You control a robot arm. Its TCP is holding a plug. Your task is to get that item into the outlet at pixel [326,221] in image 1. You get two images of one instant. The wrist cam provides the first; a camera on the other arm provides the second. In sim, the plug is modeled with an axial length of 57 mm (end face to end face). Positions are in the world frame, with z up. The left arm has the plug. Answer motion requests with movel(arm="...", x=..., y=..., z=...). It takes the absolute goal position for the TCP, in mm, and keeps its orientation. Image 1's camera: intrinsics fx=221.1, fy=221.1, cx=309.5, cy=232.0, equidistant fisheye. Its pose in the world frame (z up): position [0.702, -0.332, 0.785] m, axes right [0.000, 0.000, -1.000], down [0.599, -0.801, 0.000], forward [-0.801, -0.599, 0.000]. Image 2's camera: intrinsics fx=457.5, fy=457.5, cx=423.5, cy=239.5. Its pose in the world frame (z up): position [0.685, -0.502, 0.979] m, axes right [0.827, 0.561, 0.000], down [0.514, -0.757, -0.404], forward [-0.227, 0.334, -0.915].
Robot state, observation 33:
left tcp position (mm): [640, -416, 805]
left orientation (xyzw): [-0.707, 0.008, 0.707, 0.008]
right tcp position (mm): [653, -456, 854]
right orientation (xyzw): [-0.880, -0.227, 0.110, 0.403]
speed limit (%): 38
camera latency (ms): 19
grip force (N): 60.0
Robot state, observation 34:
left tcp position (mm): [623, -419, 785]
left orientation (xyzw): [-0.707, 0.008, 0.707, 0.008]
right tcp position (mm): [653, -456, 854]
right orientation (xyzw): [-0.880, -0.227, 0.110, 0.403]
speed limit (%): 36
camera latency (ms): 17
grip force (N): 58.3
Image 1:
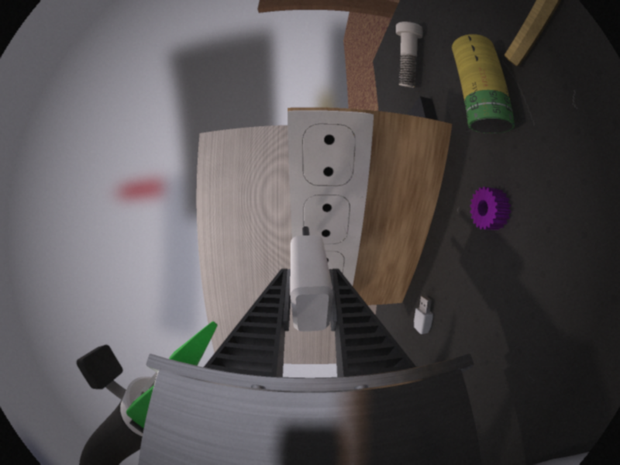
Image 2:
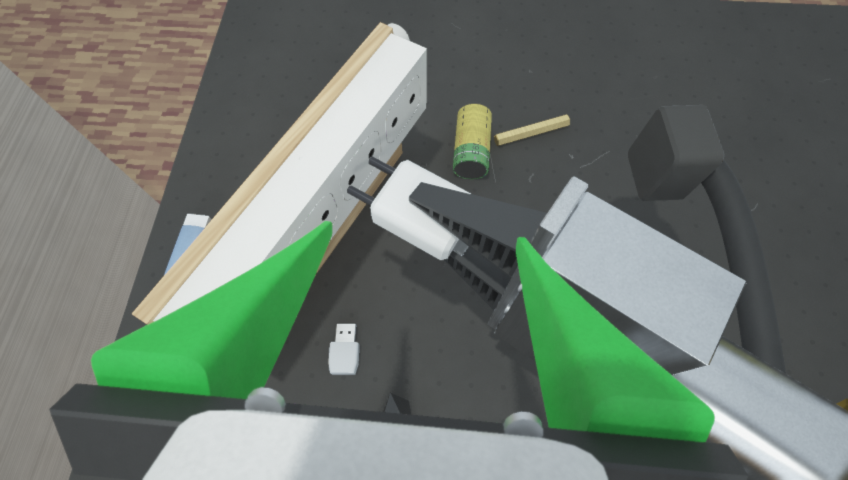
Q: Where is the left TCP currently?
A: [623, -419, 785]
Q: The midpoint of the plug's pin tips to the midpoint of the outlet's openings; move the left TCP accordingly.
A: movel(arm="left", x=615, y=-409, z=772)
